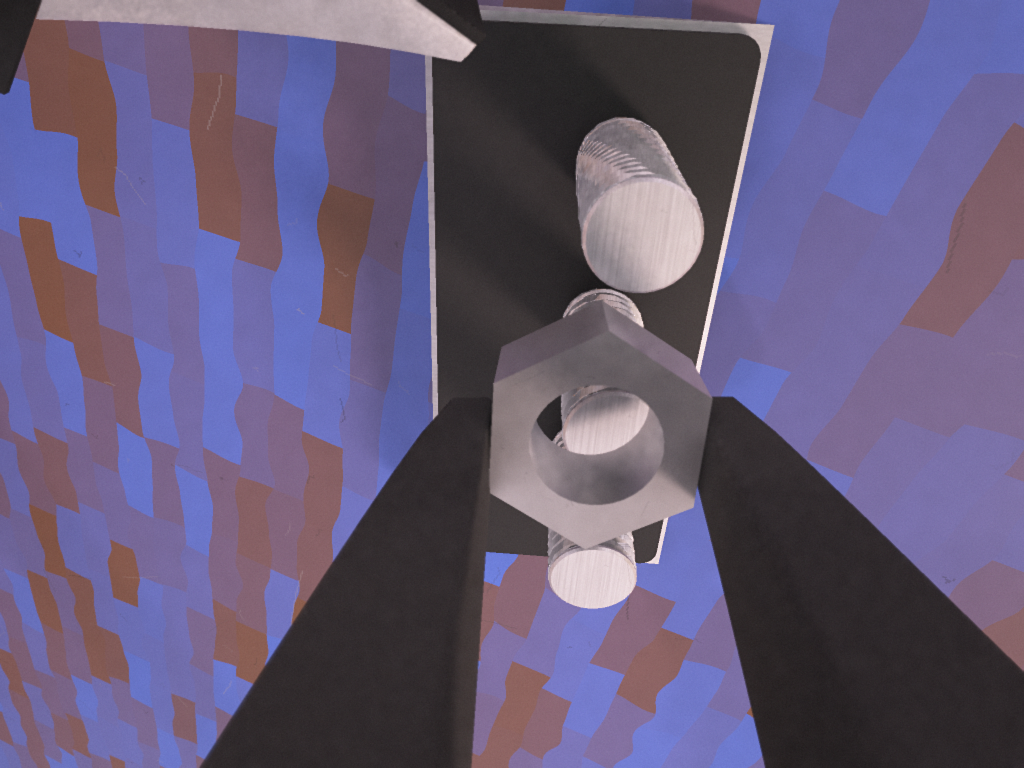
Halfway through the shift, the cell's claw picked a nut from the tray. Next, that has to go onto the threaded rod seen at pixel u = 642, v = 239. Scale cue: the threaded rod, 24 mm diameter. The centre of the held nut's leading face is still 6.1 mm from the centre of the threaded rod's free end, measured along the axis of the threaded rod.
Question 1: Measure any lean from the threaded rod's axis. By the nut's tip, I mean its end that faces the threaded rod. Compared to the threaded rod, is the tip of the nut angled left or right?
Left.
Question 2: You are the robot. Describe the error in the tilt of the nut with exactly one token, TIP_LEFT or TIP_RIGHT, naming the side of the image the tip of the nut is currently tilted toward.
TIP_LEFT
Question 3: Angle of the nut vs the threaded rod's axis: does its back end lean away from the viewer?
No
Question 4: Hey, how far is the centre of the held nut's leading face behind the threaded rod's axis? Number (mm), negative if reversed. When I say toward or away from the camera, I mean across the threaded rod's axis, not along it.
31.2
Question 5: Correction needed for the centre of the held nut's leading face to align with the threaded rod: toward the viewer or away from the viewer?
Toward
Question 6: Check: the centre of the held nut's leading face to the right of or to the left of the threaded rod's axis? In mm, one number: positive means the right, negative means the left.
-15.0
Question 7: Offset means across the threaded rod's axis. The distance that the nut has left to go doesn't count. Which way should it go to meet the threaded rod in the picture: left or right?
Right
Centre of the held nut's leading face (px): [590, 402]
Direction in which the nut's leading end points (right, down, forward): [0.06, -0.37, 0.93]
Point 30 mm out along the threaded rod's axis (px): [662, 306]
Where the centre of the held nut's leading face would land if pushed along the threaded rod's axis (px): [589, 387]
